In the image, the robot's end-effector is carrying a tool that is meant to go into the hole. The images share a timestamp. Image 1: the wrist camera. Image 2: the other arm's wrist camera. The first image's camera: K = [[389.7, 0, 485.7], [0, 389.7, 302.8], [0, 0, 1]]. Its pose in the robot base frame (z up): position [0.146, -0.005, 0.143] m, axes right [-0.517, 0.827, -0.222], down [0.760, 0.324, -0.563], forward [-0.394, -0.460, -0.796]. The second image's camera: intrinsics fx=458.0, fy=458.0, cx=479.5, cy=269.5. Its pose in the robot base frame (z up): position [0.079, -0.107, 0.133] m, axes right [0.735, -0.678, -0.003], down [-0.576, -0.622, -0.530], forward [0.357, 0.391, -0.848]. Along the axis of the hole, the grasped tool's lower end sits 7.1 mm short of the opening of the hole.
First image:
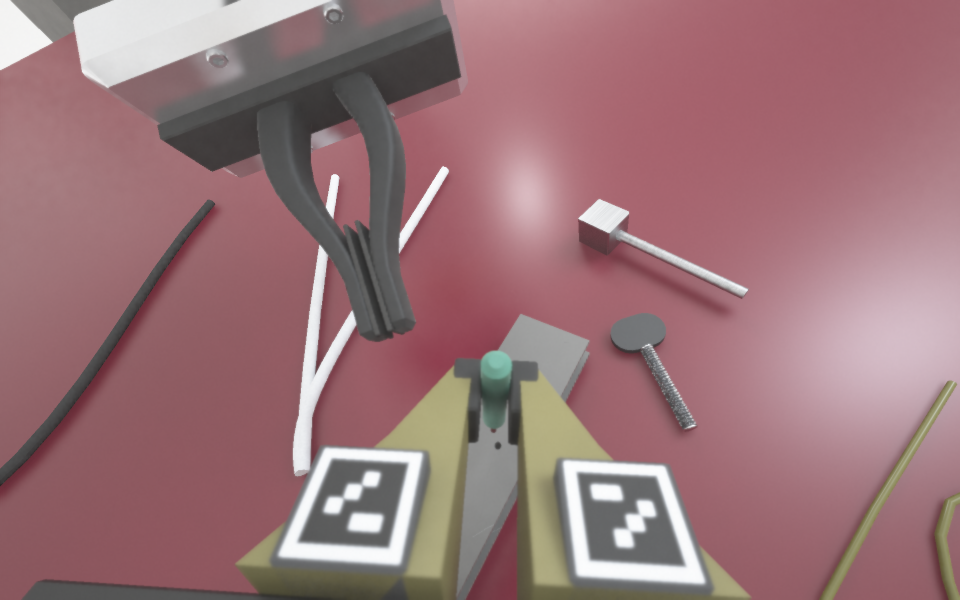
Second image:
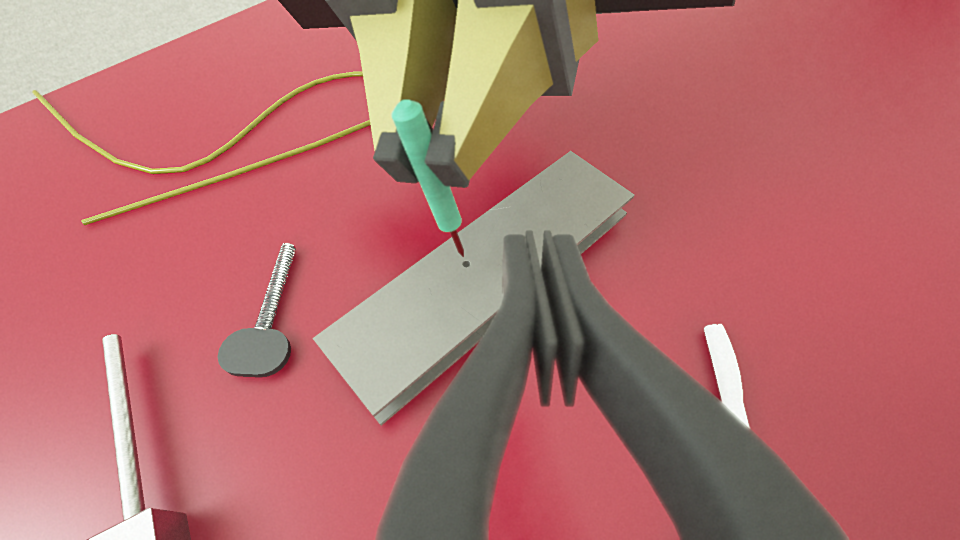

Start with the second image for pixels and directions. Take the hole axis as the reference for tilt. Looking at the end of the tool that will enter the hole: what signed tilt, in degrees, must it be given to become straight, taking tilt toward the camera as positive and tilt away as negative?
-5°
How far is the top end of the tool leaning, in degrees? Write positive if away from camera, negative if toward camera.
+5°
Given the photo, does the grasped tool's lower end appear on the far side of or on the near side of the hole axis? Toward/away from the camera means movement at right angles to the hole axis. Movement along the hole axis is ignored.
near side
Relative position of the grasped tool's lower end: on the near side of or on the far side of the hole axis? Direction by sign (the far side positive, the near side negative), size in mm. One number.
-2.1
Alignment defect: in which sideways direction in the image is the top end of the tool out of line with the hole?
Left
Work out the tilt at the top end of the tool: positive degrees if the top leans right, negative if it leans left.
-12°
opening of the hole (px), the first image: [497, 445]
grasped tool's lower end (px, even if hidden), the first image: [493, 432]
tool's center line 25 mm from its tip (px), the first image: [494, 406]
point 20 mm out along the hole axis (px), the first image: [484, 427]
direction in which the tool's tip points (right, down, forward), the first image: [0.00, 0.56, 0.83]
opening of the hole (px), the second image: [466, 263]
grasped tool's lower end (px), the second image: [463, 257]
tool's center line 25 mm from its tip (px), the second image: [440, 198]
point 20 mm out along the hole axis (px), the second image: [464, 224]
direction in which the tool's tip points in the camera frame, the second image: [0.21, 0.58, 0.79]
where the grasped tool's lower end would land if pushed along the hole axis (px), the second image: [464, 269]
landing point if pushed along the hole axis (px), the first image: [497, 438]
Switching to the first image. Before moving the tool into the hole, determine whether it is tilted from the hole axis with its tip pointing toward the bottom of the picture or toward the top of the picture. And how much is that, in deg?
1 degree up
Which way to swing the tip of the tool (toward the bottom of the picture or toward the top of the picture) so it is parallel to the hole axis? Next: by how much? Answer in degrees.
1 degree down
